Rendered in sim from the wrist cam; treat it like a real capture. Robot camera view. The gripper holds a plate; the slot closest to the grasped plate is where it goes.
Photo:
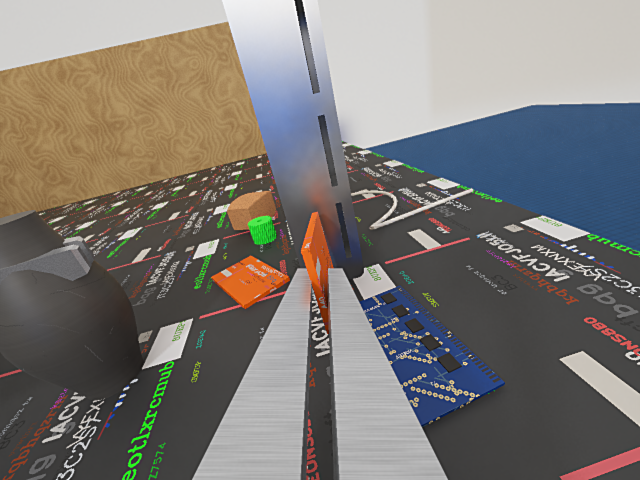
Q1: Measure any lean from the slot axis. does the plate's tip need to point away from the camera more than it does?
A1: no
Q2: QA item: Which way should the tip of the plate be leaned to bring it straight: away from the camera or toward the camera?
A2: The tip should be leaned 8° toward the camera.
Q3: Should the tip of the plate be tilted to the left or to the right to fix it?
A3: The tip should be tilted to the left.
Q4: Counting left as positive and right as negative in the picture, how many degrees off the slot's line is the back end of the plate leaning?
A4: 2°
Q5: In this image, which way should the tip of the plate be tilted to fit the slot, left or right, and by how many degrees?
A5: Left, 2 degrees
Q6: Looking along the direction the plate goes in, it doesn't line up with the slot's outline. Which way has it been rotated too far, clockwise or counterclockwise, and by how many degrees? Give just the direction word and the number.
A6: counterclockwise 3
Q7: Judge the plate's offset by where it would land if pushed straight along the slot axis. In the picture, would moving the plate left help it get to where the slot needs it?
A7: No
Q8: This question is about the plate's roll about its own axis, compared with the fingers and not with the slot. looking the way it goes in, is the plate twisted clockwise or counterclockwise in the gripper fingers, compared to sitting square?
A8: counterclockwise
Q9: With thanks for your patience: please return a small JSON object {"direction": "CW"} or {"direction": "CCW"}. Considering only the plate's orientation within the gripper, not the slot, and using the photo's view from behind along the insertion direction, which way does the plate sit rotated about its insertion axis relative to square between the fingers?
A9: {"direction": "CCW"}
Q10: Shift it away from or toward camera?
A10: Toward
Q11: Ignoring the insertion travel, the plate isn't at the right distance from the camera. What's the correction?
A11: Bring it closer to the camera.
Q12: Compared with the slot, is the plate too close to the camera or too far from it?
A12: Too far
